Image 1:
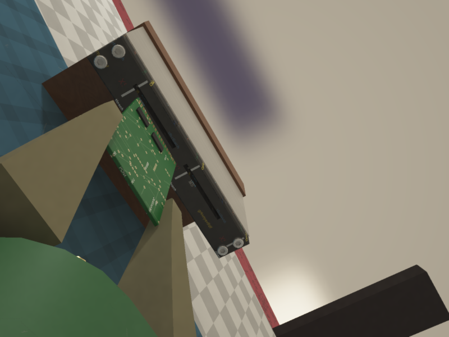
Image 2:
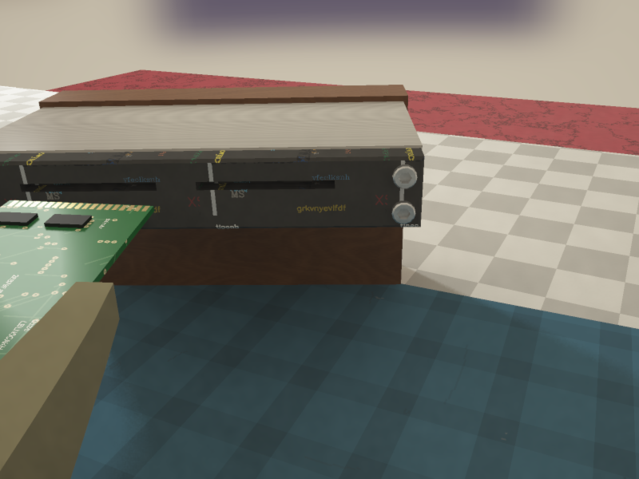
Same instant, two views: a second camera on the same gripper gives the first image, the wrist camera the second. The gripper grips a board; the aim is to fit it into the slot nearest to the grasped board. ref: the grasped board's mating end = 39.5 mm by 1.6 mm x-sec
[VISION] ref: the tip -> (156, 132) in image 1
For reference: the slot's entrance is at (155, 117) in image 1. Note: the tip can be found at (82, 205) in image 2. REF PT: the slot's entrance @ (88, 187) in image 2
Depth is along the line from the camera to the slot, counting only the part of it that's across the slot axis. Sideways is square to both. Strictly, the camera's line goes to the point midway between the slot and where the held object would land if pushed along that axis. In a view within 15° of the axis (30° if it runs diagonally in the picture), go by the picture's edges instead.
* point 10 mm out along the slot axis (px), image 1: (152, 122)
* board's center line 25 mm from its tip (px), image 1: (148, 147)
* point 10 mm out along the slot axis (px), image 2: (74, 199)
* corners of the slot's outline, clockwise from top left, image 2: (19, 183), (155, 182), (156, 190), (21, 192)
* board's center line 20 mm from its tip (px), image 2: (47, 237)
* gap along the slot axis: 15.4 mm
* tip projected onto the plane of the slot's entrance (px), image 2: (102, 186)
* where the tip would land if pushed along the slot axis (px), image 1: (159, 123)
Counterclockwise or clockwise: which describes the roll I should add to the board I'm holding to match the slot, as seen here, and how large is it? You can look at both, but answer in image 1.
Counterclockwise, 2°.
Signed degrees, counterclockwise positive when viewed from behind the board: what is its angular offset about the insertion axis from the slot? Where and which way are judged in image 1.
-2
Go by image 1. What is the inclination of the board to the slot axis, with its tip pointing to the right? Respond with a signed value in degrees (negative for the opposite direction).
2
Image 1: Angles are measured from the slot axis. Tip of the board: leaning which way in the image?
Right
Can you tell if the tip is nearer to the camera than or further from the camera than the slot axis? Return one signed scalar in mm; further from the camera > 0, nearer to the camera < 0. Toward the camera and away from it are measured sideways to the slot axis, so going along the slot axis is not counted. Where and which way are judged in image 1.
2.3
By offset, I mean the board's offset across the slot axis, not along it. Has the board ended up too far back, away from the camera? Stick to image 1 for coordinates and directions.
Yes
